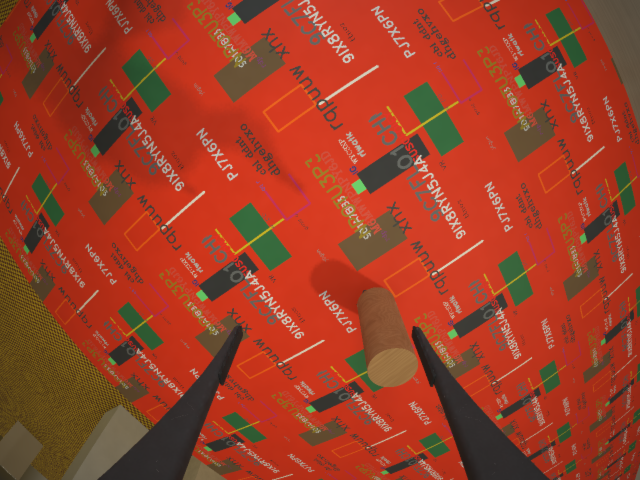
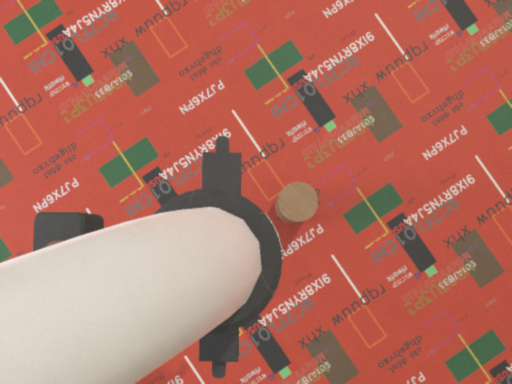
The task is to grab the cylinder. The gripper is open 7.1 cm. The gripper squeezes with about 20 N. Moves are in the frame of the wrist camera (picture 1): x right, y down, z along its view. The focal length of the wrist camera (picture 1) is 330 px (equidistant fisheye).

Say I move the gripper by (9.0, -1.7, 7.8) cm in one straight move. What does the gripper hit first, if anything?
Nothing
